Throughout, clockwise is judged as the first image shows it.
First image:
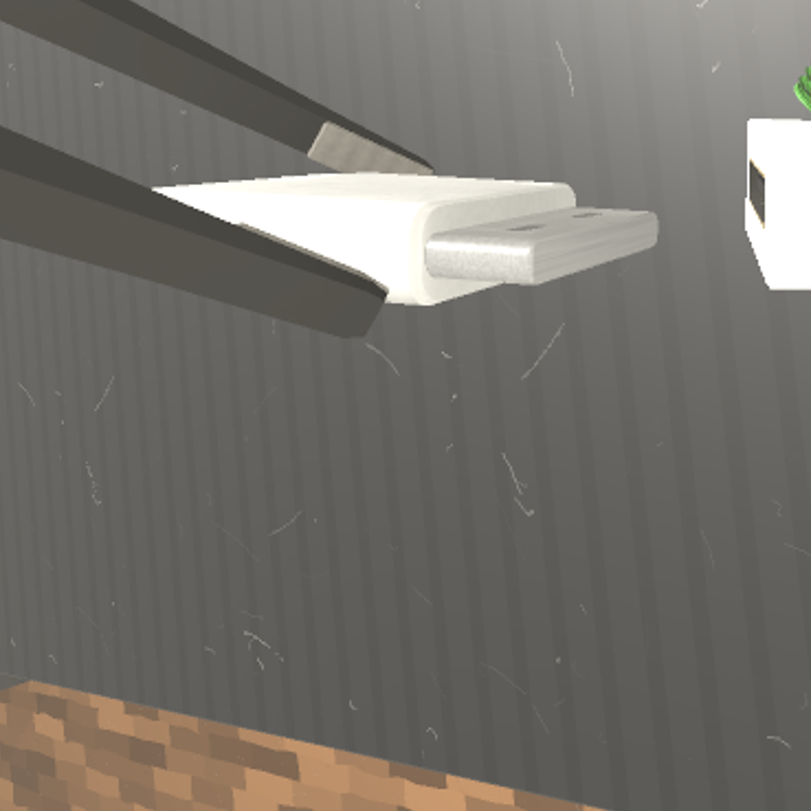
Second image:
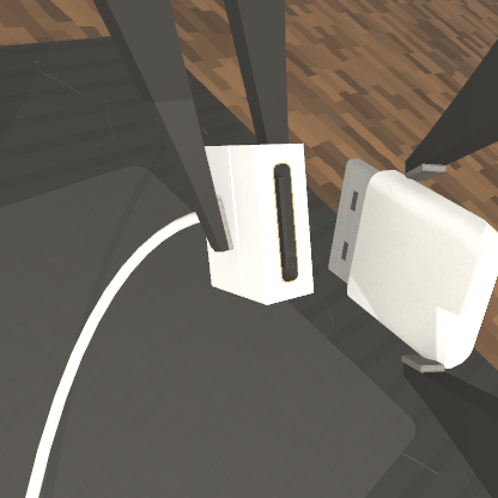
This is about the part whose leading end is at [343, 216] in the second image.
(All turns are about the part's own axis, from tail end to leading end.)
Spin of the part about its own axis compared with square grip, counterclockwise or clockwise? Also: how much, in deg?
clockwise, 13°
